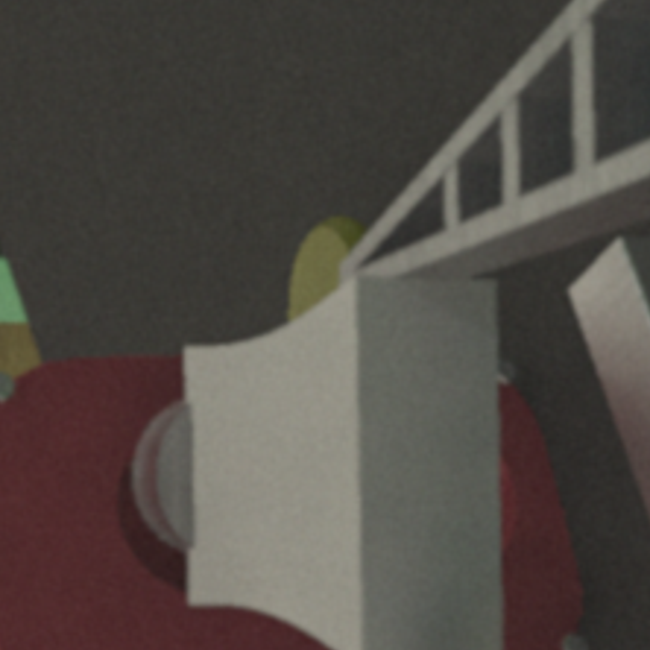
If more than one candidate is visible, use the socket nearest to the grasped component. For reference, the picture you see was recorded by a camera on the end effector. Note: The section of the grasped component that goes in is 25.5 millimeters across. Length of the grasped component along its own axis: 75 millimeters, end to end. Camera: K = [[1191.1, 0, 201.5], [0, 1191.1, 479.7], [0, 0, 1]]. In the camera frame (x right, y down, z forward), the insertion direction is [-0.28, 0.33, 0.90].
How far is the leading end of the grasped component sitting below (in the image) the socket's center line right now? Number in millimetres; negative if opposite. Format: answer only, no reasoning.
-1
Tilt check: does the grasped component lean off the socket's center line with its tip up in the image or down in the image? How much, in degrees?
up, 19°
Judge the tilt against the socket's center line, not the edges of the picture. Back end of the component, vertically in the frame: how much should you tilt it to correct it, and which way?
19°, up
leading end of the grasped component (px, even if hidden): (210,475)
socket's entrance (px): (207,507)
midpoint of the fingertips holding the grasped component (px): (373,472)
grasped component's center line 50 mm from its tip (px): (332,473)
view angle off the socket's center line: 25°
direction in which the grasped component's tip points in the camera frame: [-0.28, 0.00, 0.96]
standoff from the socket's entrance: 14 mm
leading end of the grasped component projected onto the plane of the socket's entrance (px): (186,503)
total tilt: 19°
